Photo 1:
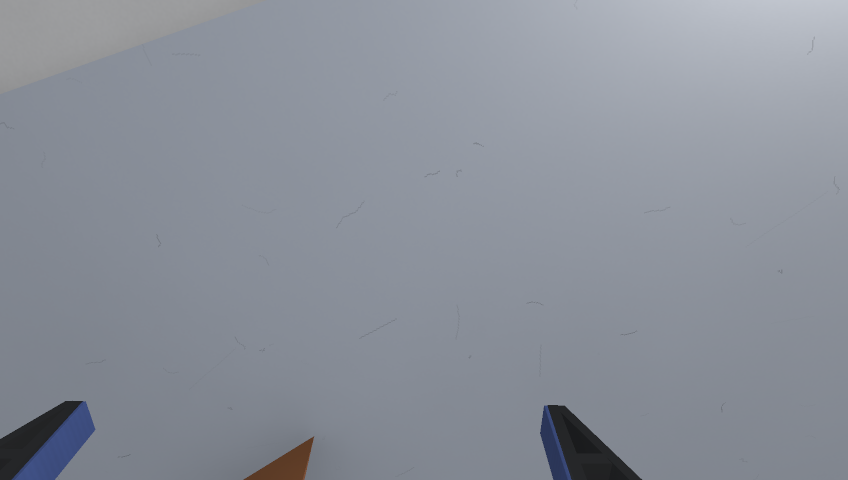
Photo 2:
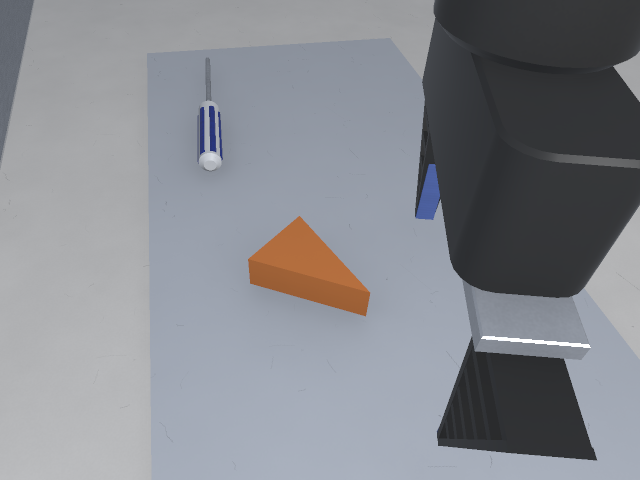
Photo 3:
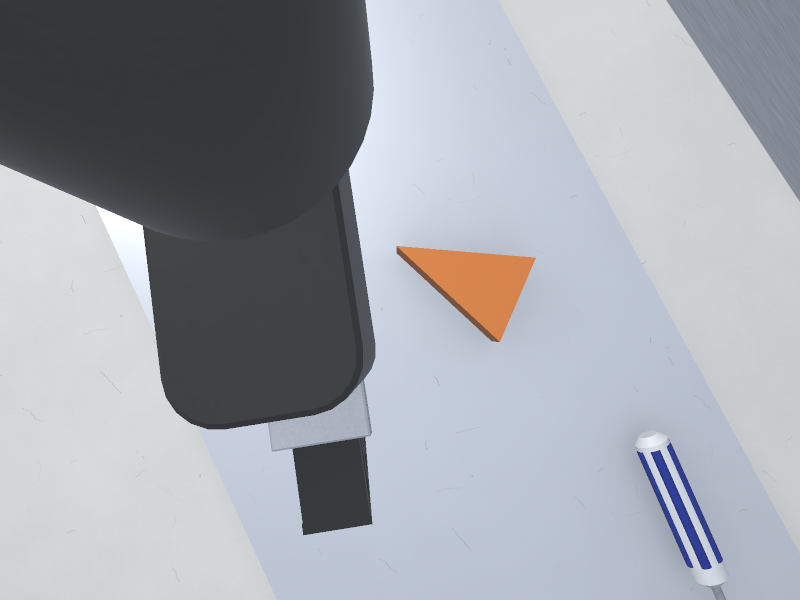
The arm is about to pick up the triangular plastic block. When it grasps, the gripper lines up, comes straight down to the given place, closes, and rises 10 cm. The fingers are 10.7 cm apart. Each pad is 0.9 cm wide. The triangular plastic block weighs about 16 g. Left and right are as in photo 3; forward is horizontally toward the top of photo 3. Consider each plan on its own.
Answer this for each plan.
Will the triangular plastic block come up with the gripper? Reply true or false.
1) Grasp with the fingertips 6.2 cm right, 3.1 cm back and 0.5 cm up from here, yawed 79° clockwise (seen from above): false
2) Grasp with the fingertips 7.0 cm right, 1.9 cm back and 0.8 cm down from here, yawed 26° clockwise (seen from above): true
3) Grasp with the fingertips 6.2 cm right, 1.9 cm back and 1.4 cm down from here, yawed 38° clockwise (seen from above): true
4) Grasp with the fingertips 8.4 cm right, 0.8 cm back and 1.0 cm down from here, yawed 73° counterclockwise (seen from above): false
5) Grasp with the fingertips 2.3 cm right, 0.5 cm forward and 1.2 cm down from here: false
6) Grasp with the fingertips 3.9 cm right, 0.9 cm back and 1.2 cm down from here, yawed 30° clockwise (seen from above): true
